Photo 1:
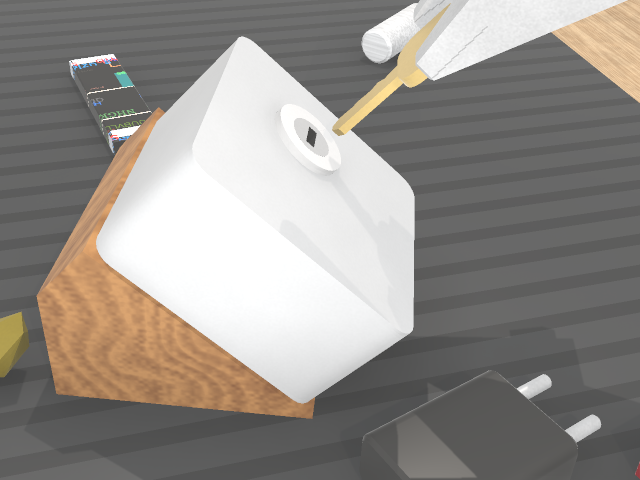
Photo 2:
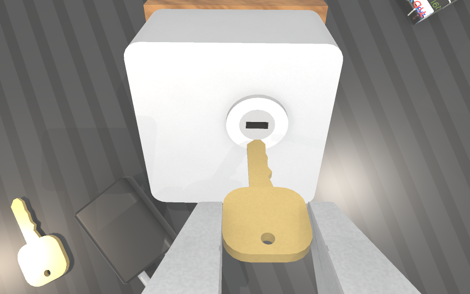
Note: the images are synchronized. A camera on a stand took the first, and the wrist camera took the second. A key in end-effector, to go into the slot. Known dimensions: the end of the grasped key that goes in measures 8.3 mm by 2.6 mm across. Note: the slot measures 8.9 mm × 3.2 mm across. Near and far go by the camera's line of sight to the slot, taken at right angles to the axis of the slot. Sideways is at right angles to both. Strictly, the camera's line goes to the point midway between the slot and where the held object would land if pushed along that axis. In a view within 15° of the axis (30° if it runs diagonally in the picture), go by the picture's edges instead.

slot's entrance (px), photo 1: x=311, y=137
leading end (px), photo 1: x=335, y=131
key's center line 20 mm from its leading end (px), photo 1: x=384, y=88
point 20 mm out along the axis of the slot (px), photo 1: x=358, y=95
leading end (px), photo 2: x=257, y=142
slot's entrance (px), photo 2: x=257, y=125
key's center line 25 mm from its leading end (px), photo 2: x=261, y=186
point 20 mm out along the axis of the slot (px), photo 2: x=258, y=156
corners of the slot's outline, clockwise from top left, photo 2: x=246, y=121, x=268, y=122, x=267, y=128, x=245, y=128
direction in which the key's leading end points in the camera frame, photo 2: [0.00, -0.61, 0.79]
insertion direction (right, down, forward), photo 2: [0.03, -0.61, 0.79]
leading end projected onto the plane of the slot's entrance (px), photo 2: x=256, y=132
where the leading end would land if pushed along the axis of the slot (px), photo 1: x=320, y=144

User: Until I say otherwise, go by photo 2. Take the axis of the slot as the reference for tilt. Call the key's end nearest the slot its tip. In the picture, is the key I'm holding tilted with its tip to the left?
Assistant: Yes

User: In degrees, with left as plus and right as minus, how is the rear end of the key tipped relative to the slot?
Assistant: -2°

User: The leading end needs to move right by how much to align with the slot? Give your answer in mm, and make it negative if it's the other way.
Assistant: +0.3

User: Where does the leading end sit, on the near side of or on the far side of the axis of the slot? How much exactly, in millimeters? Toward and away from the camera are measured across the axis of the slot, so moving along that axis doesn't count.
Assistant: 3.6 mm to the far side

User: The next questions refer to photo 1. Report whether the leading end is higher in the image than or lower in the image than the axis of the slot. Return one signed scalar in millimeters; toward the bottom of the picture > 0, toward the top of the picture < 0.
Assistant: +3.4

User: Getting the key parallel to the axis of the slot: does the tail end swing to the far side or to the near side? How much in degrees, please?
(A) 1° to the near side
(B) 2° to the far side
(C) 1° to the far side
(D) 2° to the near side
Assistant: D
